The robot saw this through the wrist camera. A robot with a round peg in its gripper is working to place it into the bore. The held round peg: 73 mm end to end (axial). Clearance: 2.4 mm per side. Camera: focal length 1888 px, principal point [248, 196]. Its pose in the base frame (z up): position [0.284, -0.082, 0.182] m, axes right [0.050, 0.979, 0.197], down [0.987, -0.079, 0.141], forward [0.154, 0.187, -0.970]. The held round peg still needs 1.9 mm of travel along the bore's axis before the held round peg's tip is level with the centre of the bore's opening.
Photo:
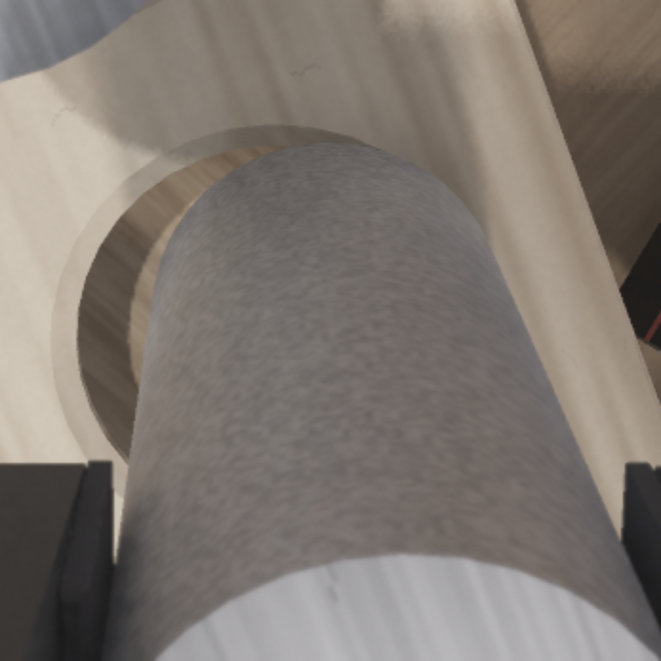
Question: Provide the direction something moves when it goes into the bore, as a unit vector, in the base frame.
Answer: [-0.07, 0.20, -0.98]
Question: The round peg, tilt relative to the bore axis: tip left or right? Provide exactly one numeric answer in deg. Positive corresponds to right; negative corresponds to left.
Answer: 0
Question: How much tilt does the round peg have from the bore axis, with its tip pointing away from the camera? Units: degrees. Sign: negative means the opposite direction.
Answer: -3
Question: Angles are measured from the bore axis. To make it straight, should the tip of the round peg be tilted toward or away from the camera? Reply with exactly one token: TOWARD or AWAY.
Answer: AWAY
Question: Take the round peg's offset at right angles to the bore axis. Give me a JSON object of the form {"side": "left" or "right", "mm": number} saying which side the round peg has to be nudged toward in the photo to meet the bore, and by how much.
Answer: {"side": "left", "mm": 5}
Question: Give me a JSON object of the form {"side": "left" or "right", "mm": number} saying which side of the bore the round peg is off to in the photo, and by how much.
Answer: {"side": "right", "mm": 5}
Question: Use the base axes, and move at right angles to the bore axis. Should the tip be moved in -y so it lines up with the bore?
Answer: Yes
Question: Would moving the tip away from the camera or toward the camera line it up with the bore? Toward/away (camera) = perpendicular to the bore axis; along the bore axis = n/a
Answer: Away
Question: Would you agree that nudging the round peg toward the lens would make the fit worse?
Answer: Yes
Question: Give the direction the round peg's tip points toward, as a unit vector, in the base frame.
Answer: [-0.11, 0.20, -0.97]
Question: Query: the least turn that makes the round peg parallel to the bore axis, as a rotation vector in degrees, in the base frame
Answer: [0, -2, -1]
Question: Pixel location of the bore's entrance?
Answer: [275, 346]
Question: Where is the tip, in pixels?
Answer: [327, 313]
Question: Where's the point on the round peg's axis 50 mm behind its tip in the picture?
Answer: [367, 602]
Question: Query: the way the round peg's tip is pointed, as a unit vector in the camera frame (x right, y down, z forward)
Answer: [0.00, -0.26, 0.96]
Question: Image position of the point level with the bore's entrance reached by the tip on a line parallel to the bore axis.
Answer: [326, 306]
